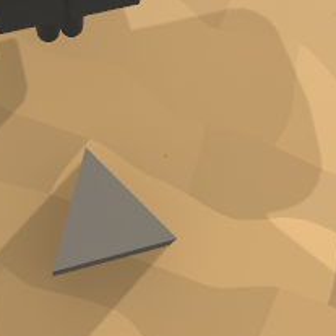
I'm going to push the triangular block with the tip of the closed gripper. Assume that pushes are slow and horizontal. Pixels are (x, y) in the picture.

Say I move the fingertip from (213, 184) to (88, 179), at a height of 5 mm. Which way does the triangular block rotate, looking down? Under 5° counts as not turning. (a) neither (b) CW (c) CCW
c
